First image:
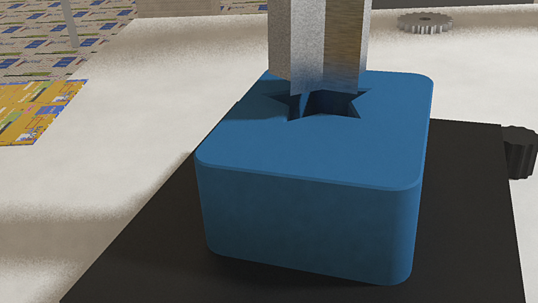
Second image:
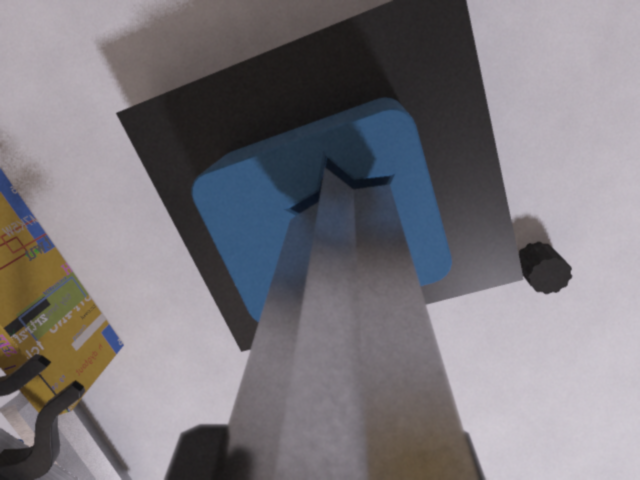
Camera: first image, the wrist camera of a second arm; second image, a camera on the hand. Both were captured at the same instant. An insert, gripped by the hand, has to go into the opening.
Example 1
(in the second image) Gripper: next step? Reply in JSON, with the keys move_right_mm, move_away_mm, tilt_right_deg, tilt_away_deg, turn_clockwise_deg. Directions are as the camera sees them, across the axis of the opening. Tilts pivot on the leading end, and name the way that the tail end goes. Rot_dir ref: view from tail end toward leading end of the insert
{"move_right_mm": -0.5, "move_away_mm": -0.2, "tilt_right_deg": -2, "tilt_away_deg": -2, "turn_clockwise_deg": 2}
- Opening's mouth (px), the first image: [317, 98]
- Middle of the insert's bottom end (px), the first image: [318, 77]
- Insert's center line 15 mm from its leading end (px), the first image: [320, 37]
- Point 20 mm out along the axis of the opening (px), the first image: [317, 47]
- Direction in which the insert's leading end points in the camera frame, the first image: [0.02, 0.87, 0.50]
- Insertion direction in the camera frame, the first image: [0.06, 0.86, 0.50]
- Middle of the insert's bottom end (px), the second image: [344, 217]
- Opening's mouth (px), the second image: [344, 208]
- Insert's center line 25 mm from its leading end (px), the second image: [344, 249]
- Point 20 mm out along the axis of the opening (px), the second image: [342, 229]
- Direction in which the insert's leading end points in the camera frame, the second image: [0.04, -0.43, 0.90]
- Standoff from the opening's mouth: 8 mm
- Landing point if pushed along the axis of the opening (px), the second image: [345, 209]
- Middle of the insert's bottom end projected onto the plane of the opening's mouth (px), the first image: [319, 98]
